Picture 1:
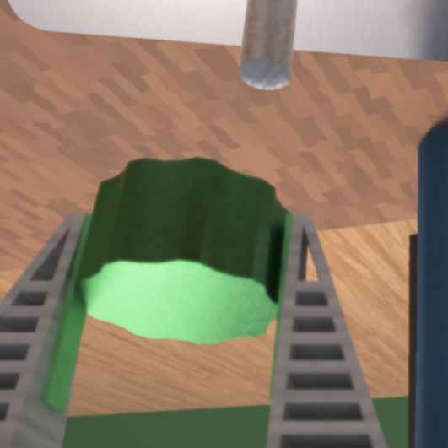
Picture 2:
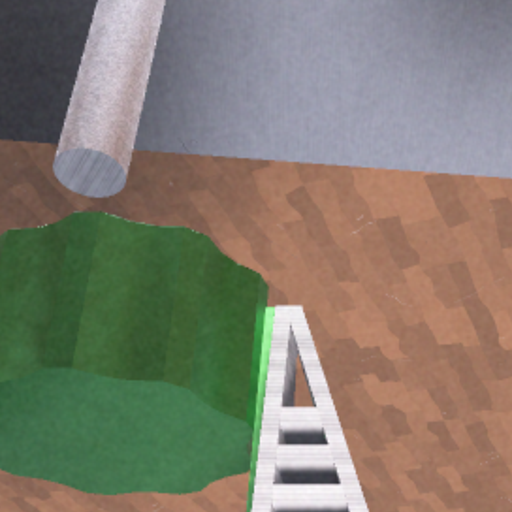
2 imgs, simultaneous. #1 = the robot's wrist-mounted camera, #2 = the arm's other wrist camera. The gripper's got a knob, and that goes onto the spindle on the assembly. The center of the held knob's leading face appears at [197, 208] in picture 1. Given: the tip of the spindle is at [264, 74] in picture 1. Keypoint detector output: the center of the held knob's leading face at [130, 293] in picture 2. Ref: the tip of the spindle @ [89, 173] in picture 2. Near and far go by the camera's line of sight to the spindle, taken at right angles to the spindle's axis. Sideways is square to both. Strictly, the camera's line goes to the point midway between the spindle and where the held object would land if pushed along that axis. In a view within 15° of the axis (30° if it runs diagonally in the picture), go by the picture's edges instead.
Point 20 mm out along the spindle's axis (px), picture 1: [253, 182]
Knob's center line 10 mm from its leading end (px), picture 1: [188, 265]
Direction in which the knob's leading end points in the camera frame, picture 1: [0.00, -0.87, 0.50]
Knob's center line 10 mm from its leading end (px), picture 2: [116, 378]
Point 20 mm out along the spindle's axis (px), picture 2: [57, 307]
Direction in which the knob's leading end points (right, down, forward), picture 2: [0.00, -0.87, 0.50]
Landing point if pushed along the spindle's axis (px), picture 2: [160, 142]
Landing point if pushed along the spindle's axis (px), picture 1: [213, 92]
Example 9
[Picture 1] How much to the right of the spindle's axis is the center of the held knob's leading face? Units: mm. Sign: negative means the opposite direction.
-7.9
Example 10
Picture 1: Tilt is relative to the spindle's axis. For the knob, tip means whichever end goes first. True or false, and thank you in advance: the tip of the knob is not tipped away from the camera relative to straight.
False
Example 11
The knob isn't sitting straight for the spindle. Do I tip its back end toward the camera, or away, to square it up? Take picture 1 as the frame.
Away
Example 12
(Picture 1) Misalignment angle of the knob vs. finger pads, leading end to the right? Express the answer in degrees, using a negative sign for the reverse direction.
0.0
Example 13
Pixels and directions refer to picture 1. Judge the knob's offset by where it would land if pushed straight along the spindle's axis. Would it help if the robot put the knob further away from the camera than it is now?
No
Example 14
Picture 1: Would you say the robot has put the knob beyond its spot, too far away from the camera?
Yes
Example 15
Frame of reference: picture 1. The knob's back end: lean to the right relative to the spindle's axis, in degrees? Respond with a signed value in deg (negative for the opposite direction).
-1.1
